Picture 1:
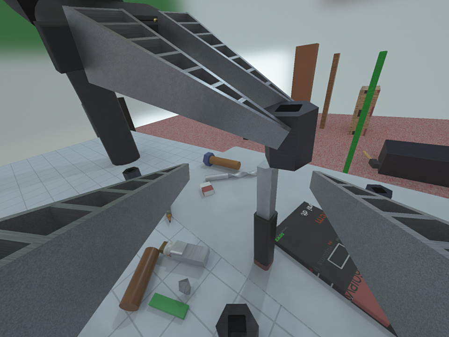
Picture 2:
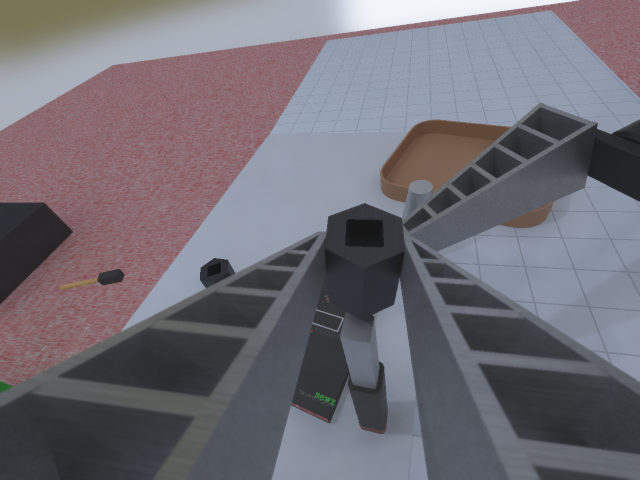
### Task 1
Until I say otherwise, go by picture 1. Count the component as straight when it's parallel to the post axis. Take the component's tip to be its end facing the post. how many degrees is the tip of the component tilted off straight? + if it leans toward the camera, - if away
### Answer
-6°

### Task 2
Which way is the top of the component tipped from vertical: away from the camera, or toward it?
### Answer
toward

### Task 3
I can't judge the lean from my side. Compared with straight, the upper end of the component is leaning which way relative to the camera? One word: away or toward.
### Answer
toward

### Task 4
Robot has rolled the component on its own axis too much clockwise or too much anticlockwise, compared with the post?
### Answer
anticlockwise

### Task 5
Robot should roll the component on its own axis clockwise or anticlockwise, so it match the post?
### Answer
clockwise

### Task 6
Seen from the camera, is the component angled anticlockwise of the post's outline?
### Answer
Yes

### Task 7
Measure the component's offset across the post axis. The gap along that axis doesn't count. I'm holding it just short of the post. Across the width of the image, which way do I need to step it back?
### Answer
To the left.

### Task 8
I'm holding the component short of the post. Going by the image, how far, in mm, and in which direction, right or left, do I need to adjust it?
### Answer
13 mm, left

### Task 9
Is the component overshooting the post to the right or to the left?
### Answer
right

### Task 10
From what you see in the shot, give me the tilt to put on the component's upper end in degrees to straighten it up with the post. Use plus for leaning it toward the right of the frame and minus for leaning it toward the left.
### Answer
4°

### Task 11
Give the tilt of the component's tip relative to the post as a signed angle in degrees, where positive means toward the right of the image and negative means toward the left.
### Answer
+4°

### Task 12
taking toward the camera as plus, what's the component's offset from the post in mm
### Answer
+5 mm
